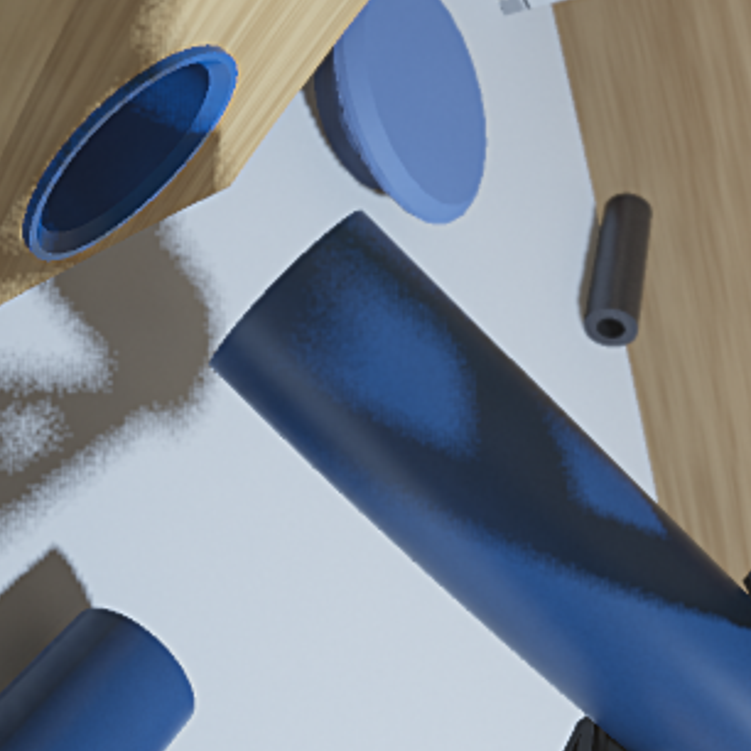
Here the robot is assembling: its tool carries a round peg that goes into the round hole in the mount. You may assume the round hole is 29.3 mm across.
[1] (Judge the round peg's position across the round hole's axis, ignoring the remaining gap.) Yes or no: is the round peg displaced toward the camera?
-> No

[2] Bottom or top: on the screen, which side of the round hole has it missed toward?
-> top

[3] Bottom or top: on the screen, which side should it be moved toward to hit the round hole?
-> bottom

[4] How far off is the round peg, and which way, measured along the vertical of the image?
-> 2.2 mm toward the top

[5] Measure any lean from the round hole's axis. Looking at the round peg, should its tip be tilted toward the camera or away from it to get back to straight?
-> away

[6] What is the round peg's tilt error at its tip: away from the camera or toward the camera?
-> The tip is off by 2° toward the camera.

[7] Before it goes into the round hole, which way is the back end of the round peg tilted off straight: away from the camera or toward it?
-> The back end is tilted 2° away from the camera.
